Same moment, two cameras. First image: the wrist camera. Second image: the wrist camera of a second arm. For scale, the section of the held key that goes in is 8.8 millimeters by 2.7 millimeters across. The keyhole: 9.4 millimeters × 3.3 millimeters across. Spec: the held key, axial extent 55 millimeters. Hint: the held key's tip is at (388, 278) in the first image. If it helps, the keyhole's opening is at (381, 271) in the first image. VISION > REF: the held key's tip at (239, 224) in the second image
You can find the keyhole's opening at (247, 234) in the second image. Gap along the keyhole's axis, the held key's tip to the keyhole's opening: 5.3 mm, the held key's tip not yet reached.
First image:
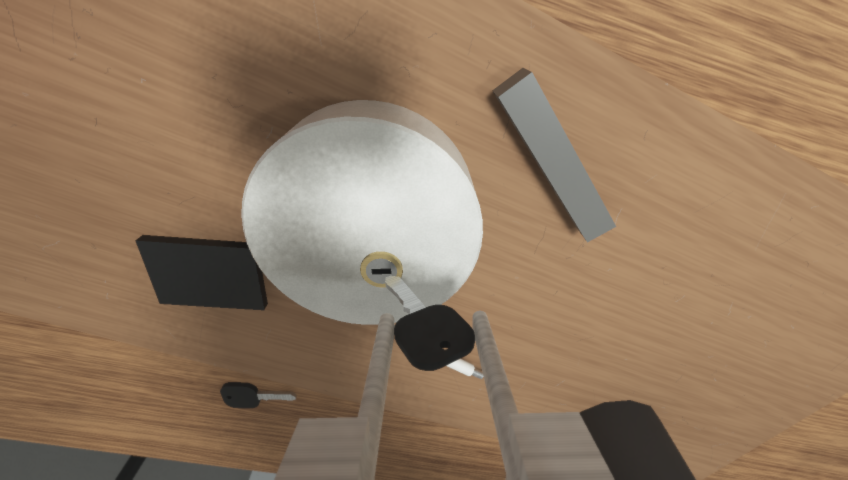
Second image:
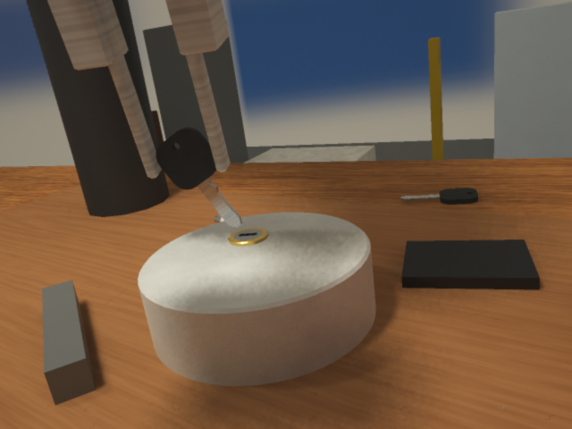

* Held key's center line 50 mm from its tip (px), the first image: (446, 350)
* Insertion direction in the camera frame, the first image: [-0.01, -0.52, 0.85]
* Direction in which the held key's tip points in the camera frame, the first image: [-0.49, -0.43, 0.76]
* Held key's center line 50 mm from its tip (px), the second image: (176, 144)
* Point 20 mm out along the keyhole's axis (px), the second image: (241, 196)
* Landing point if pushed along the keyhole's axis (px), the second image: (241, 234)
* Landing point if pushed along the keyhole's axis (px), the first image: (389, 272)

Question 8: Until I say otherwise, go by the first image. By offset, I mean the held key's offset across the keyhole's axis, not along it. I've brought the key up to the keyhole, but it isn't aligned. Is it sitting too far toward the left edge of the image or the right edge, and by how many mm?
The right edge, 3.6 mm

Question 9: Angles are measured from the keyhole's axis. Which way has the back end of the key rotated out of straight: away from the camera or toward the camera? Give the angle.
Toward the camera, 8°

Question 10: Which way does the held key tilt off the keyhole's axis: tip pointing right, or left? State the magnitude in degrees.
Left, 28 degrees

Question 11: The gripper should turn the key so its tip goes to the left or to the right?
So the tip goes to the right.

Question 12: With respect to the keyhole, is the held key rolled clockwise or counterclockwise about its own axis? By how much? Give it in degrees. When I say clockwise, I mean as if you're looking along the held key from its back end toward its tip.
Clockwise, 1 degree
